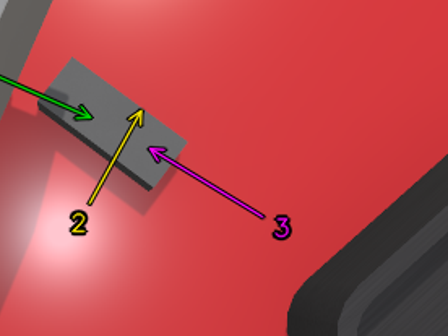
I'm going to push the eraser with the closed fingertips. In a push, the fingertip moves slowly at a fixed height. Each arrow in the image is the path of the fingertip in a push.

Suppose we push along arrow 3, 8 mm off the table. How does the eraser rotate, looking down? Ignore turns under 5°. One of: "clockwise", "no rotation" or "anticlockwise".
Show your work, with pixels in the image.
The push goes from (262, 216) to (150, 148).
In the image, it goes mostly left.
The center of mass is at (110, 124).
The push's line passes through the center of mass.
Pushing left, through the center of mass, slides it with almost no turn.
Answer: no rotation
